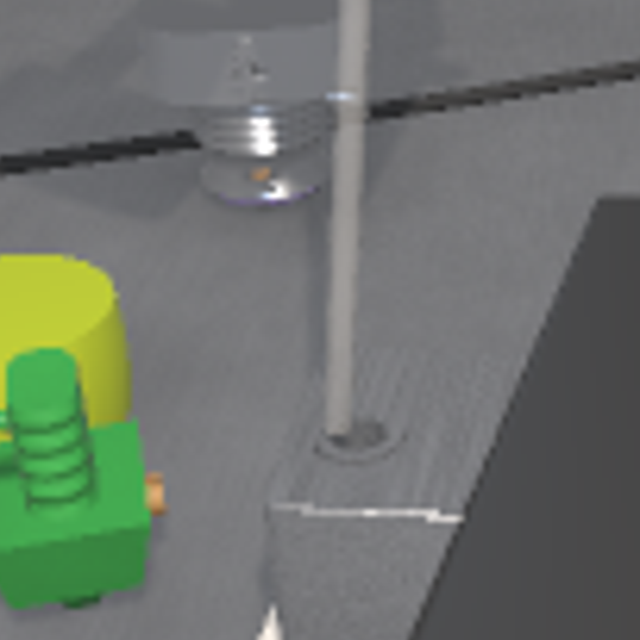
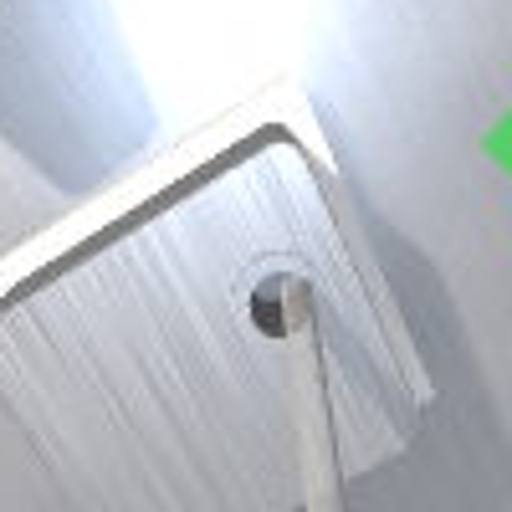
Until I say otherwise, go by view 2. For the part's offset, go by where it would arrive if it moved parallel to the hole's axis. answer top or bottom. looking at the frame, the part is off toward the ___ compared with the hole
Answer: top
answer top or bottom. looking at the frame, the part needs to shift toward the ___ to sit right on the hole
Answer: bottom
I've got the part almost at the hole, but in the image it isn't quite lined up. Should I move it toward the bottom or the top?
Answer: bottom
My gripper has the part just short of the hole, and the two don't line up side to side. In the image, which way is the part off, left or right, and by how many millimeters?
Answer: Right, 2.4 mm
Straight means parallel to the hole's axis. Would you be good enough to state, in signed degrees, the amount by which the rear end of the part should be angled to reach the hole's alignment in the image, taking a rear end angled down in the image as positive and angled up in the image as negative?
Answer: -10.4°
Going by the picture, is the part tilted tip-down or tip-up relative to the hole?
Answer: tip-up
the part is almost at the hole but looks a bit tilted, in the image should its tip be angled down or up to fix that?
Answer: its tip should be angled down.
